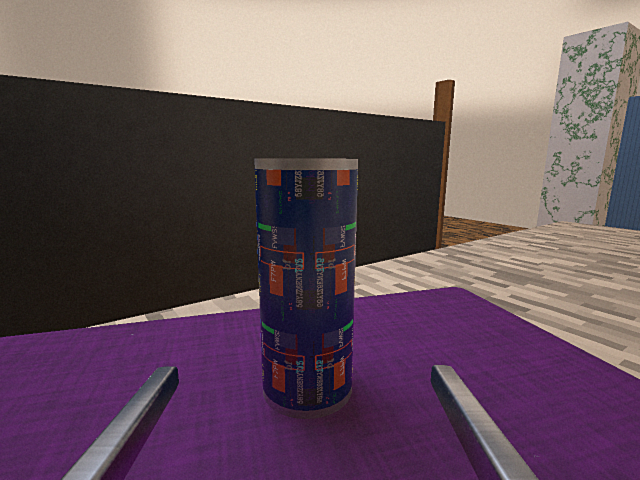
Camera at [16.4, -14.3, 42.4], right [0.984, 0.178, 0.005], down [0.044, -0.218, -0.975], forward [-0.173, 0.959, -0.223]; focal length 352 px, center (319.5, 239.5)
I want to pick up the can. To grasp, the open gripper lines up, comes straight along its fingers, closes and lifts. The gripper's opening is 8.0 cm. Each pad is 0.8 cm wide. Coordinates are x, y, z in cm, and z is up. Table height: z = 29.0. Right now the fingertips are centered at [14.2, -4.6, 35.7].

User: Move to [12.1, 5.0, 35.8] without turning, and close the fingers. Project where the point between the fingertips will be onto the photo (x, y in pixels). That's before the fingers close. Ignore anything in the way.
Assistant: [305, 273]

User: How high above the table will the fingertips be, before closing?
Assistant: 6.8 cm

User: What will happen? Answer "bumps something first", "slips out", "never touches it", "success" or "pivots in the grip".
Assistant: success

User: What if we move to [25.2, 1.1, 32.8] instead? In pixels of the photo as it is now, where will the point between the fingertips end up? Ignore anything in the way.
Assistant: [579, 385]

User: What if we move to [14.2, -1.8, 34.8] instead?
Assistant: [320, 354]

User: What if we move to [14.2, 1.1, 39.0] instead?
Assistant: [332, 235]

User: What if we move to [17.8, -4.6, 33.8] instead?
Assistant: [418, 443]
